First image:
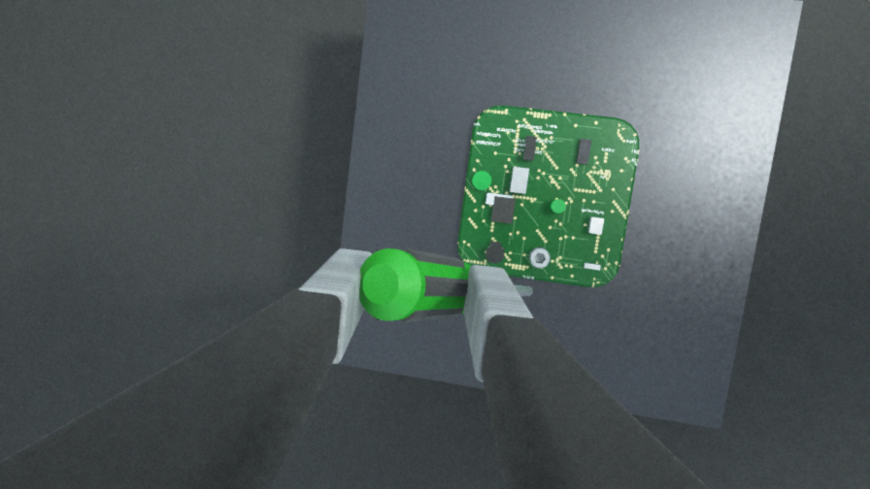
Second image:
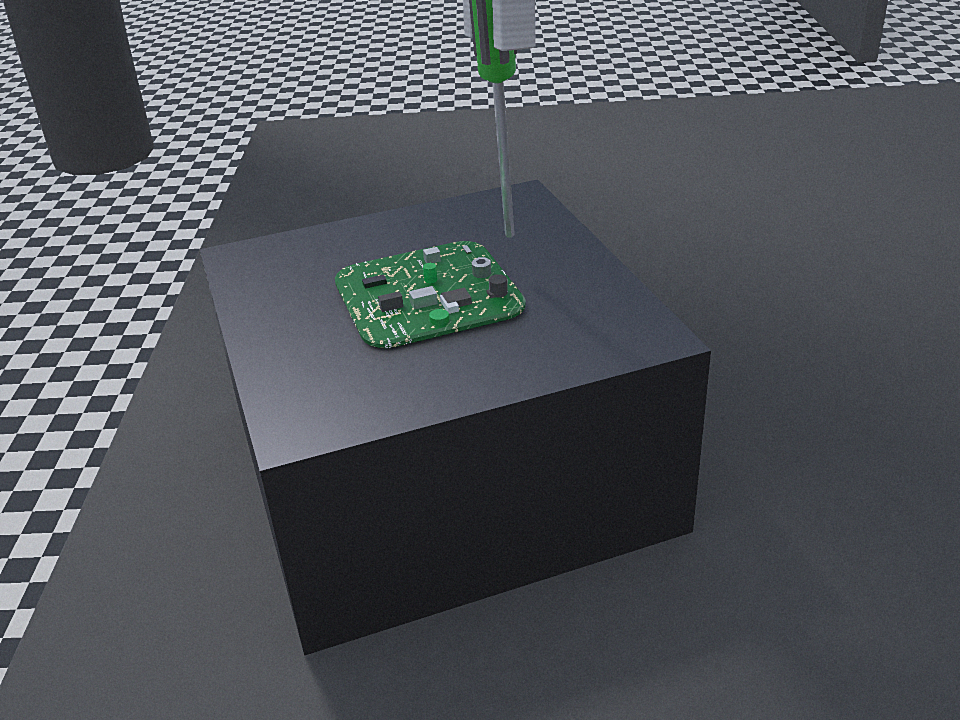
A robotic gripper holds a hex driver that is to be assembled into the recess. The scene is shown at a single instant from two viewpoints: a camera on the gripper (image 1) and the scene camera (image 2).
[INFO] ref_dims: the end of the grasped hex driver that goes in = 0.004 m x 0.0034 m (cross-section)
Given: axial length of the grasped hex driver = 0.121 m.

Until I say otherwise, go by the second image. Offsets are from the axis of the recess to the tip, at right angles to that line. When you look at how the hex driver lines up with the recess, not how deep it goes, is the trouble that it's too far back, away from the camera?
Yes

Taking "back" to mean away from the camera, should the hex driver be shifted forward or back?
forward

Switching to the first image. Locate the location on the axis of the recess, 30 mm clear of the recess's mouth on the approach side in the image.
(545, 267)

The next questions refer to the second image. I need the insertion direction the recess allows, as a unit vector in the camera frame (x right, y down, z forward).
[0.05, 0.82, 0.57]

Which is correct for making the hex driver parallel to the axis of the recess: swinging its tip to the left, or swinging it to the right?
left

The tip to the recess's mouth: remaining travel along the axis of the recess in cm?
1.14 cm

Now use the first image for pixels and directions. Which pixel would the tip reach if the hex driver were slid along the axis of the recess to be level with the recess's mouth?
(527, 286)

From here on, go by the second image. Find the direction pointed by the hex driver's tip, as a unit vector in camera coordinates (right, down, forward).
[0.08, 0.60, 0.80]

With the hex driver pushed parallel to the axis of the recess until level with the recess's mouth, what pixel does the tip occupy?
(510, 259)

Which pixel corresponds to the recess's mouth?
(481, 261)

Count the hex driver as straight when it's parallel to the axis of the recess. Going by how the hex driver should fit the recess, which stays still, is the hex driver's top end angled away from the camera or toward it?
The top end is angled 18 degrees toward the camera.

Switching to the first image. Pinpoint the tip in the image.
(528, 291)

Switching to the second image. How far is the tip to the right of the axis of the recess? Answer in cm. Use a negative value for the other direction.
+1.25

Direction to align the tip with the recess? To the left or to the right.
left

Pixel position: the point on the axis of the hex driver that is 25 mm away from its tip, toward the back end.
(506, 190)

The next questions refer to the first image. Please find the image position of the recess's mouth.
(539, 258)

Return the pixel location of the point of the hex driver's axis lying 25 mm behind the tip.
(512, 290)

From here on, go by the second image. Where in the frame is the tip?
(509, 234)

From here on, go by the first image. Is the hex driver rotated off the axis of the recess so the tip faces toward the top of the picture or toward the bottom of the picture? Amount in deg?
down, 9°

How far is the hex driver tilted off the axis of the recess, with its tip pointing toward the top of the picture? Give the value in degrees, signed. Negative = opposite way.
-9
